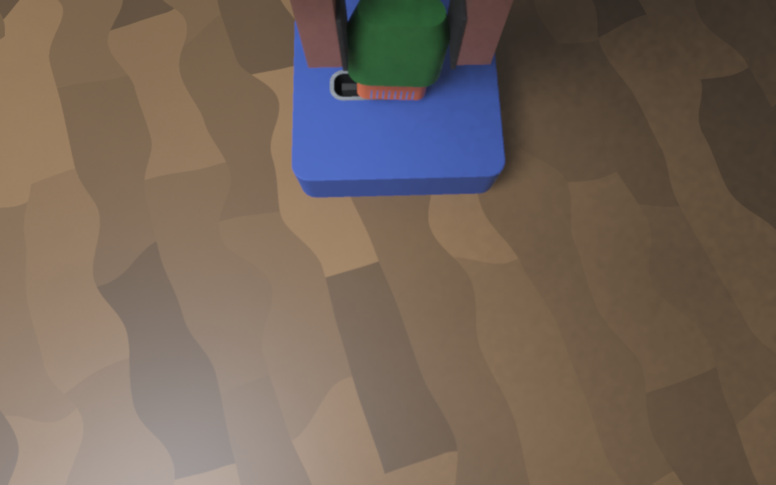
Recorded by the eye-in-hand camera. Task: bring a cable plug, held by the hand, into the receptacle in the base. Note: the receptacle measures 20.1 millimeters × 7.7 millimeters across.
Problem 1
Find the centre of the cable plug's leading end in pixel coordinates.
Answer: (391, 89)
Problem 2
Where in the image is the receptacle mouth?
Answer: (368, 84)
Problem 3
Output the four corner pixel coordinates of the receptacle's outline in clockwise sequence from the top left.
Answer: (333, 73), (402, 72), (403, 95), (333, 97)
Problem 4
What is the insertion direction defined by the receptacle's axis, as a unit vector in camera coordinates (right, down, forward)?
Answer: [-0.01, 0.23, 0.97]
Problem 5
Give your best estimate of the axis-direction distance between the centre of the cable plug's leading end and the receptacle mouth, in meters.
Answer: 0.0020
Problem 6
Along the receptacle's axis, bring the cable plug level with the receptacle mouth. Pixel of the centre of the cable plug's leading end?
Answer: (390, 93)
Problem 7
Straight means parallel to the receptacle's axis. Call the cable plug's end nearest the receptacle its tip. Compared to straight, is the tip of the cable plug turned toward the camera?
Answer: Yes
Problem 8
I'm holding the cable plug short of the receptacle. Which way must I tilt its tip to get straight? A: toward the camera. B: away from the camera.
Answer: B
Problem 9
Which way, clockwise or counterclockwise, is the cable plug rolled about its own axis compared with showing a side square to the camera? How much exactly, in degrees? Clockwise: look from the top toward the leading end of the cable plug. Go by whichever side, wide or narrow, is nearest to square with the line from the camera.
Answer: 8.6° counterclockwise
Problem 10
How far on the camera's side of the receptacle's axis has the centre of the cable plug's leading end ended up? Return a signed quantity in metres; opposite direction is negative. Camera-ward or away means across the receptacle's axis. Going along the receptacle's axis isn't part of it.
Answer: 0.0030
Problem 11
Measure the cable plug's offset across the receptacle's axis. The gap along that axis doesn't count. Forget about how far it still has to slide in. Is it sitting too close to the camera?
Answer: Yes
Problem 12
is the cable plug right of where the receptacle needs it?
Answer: yes
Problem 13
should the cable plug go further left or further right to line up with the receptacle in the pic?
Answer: further left
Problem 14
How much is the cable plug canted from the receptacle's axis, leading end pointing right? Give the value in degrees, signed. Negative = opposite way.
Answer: -4.5
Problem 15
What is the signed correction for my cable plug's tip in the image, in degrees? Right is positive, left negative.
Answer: 4.5°
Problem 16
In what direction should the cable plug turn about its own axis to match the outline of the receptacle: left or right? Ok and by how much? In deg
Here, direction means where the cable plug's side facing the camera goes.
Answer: 0.0°
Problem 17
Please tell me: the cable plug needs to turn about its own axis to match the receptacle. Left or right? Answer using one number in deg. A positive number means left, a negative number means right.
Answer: 0.0
